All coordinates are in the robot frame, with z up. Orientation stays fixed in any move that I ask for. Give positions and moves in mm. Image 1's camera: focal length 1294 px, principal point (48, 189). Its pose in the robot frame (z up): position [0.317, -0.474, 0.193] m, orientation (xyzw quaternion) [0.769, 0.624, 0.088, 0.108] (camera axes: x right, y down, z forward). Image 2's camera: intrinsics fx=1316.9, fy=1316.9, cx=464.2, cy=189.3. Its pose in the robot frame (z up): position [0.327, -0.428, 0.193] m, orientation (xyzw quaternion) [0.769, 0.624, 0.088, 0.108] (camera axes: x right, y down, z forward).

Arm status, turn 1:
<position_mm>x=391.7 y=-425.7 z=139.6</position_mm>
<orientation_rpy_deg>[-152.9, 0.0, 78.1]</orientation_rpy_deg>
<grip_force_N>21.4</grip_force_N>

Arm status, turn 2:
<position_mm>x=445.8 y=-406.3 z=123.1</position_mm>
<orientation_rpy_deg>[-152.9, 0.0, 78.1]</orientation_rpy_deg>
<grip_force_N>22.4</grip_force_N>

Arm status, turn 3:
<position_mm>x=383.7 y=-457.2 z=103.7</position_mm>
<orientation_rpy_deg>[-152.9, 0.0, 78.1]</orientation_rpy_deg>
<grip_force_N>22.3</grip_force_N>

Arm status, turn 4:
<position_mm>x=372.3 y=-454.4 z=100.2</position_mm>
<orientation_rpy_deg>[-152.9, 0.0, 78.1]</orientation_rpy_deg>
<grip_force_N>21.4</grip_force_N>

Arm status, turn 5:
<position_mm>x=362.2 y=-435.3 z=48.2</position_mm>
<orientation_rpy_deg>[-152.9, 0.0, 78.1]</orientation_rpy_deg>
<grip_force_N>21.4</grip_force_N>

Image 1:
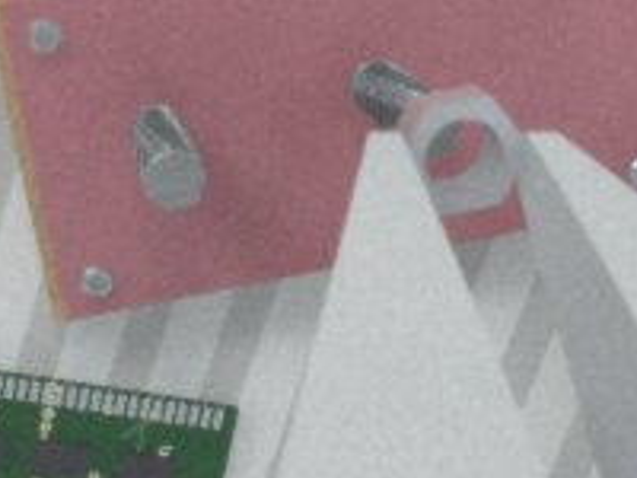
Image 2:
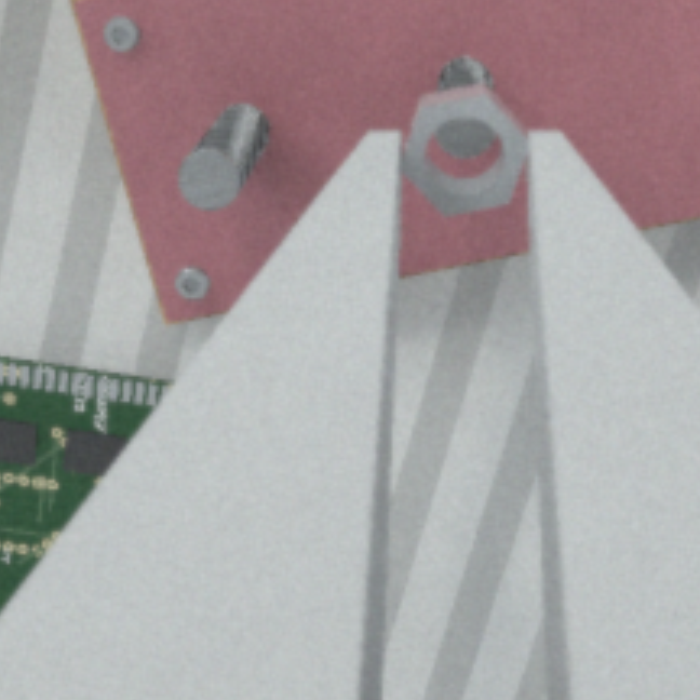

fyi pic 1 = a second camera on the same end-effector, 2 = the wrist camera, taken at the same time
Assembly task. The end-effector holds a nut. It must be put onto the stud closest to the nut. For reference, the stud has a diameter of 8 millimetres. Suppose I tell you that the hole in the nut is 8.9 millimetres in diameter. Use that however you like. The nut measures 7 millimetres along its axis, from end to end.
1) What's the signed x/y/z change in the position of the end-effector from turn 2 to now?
x=-83.6 y=-29.0 z=-74.9
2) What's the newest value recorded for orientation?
[-152.9, 0.0, 78.1]
